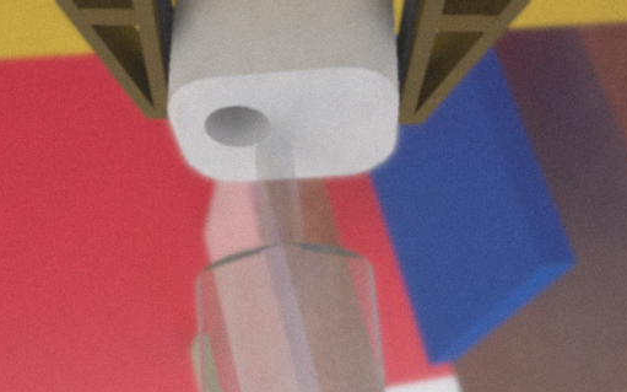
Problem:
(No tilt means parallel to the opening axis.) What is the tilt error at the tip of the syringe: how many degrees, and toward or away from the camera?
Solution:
3° toward the camera
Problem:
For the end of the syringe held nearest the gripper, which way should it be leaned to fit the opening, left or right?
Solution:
left
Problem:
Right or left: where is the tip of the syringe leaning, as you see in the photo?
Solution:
left
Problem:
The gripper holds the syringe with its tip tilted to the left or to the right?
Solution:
The tip is tilted to the left.
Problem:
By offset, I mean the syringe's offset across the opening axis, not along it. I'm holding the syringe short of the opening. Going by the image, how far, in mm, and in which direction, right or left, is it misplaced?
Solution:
4.0 mm, right
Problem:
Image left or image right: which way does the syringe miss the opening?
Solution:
Image right
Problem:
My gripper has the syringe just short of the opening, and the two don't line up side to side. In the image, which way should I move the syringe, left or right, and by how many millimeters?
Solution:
Left, 4.0 mm
